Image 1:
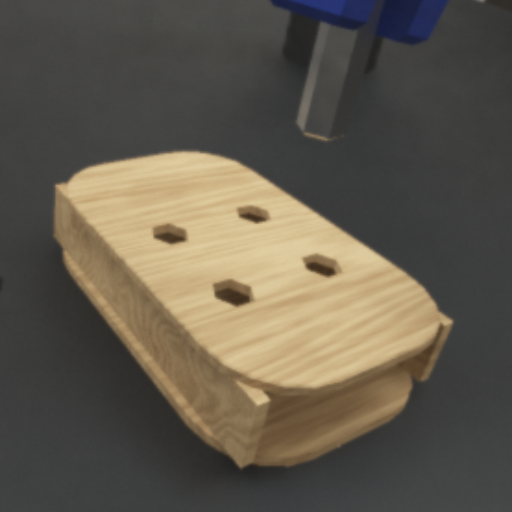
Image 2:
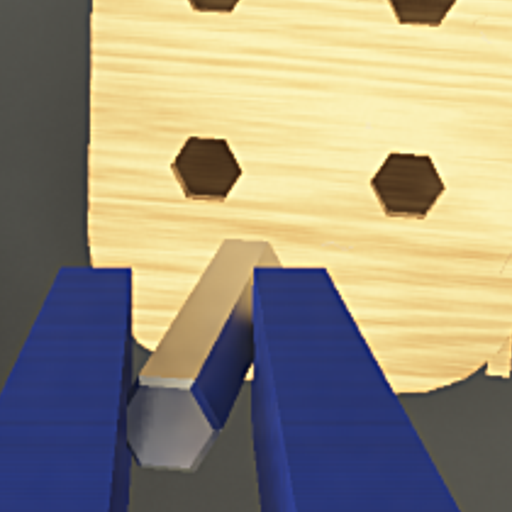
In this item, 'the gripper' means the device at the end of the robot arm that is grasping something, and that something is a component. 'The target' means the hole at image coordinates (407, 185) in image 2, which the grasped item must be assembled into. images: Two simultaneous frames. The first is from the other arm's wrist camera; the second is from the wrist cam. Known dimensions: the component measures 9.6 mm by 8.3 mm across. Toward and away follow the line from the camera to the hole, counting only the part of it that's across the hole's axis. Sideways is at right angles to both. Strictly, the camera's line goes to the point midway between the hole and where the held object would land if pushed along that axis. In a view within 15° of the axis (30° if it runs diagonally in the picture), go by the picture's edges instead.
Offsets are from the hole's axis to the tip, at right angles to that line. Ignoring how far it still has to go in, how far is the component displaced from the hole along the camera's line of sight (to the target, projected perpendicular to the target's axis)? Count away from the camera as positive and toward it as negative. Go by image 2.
+6.4 mm
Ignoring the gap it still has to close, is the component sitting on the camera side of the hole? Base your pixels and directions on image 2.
No
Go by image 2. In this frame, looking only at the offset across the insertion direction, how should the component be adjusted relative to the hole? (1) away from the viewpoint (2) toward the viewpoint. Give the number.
2
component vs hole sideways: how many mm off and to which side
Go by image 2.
13.6 mm, left
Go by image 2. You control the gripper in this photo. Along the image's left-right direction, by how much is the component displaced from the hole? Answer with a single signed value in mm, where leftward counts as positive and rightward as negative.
+13.6 mm
